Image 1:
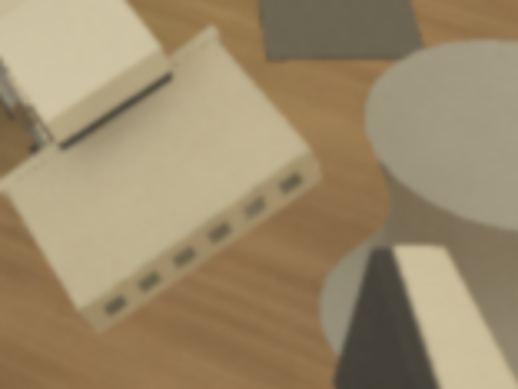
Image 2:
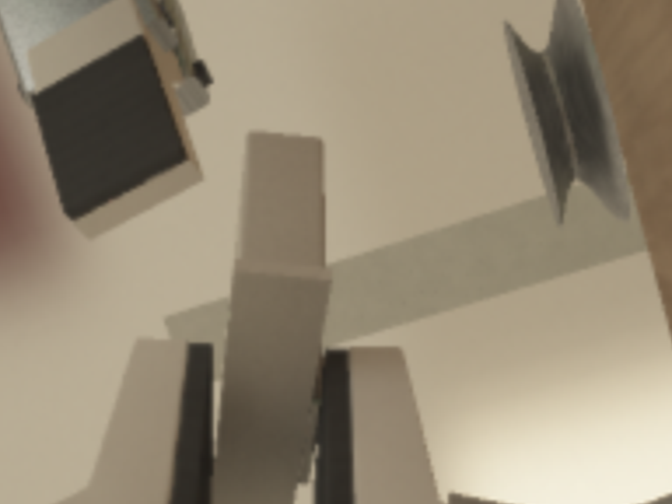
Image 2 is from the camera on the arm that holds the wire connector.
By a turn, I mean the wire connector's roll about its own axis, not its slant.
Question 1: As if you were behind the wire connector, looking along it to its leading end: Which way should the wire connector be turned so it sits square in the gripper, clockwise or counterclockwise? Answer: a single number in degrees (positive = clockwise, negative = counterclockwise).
-4.3
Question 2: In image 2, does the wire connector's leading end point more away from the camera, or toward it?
away
